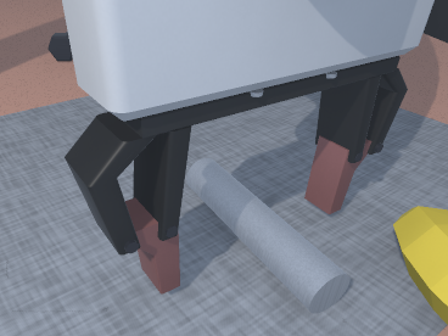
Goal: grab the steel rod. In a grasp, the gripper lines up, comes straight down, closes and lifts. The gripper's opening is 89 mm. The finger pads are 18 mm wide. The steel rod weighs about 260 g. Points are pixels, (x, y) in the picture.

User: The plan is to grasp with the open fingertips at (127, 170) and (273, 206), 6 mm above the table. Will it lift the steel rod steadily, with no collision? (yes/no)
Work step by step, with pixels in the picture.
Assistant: Way in: clear.
The fingers overlap it by 14 mm from their tips.
They meet a corner or a slope.
That's too steep for friction to hold.
Answer: no
